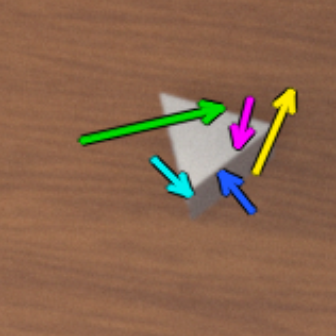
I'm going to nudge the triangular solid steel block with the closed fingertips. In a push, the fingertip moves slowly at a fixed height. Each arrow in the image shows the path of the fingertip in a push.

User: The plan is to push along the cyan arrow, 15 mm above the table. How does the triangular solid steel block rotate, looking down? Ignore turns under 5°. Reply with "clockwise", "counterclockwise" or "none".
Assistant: counterclockwise
